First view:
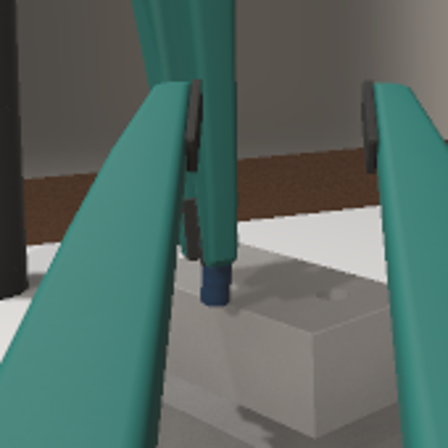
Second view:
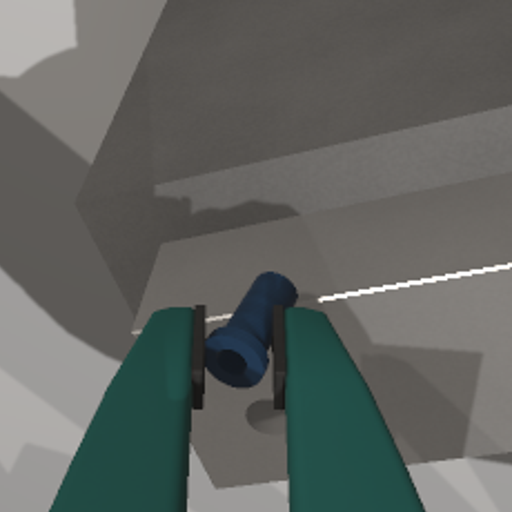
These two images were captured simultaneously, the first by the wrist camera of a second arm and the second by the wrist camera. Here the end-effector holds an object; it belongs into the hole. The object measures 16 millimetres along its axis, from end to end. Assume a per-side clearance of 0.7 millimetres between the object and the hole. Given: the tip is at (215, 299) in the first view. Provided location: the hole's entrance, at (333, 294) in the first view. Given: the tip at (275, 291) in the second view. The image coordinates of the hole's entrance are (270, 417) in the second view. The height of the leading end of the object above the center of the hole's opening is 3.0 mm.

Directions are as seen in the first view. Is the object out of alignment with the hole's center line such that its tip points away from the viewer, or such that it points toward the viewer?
Away

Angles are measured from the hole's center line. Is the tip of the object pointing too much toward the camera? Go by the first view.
No

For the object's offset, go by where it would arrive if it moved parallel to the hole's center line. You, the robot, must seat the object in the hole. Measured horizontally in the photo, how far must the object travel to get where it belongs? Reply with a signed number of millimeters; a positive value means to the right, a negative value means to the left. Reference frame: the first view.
+27.7 mm

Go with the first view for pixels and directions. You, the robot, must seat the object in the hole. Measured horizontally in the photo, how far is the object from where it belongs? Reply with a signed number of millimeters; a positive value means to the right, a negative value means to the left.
-27.7 mm

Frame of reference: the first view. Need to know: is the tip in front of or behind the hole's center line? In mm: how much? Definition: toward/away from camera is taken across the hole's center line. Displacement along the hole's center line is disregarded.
In front, 9.9 mm

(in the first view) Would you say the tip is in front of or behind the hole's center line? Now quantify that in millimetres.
In front, 9.9 mm

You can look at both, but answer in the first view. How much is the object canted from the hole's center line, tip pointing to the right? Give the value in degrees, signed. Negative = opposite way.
-5.0
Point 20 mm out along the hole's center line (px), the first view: (331, 212)
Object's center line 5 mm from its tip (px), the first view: (216, 280)
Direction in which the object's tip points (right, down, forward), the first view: [-0.07, 0.94, 0.32]
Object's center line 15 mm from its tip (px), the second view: (235, 356)
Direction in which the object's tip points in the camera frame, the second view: [0.38, -0.60, 0.70]
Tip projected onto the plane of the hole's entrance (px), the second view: (278, 278)
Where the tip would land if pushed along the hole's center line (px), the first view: (215, 312)

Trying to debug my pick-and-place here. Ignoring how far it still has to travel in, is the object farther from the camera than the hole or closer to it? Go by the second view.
Closer

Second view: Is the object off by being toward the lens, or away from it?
Toward the lens, 29.2 mm.
